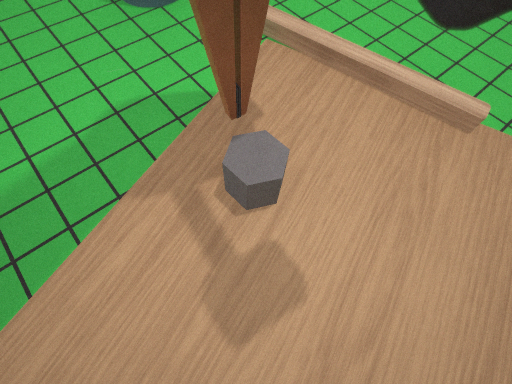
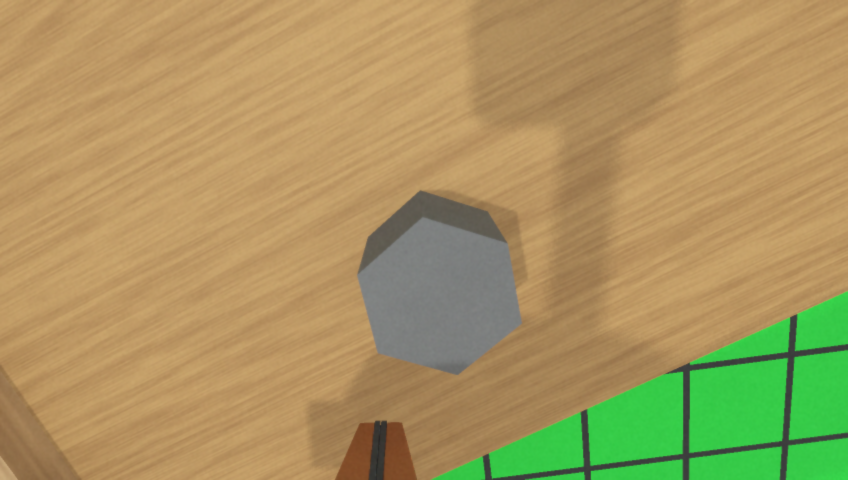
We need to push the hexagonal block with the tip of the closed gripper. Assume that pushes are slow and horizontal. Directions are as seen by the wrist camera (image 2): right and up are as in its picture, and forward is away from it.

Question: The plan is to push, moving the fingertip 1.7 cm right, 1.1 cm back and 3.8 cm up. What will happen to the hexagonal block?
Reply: It slides, and turns counterclockwise by about 20° (seen from above).

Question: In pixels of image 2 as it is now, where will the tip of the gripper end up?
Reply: (437, 313)

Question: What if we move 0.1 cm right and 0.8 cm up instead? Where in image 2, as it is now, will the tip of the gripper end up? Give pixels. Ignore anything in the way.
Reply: (384, 407)
